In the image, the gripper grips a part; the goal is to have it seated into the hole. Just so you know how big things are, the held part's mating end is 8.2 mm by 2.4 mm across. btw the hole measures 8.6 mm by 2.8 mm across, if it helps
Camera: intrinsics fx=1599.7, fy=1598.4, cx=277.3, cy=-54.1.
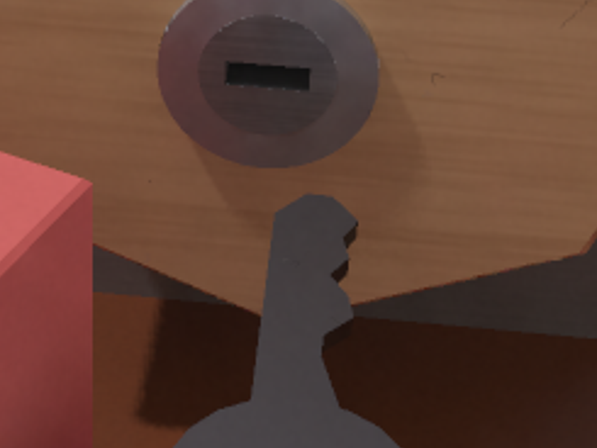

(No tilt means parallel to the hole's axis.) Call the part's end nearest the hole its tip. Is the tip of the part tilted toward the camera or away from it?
toward
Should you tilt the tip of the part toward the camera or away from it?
away
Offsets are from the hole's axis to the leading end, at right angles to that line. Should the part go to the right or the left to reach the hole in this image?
The left
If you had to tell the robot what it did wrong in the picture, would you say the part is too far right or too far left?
I'd say it's too far right.
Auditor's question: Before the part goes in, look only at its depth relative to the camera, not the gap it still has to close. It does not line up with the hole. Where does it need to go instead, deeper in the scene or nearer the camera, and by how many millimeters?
Nearer the camera, 6.0 mm
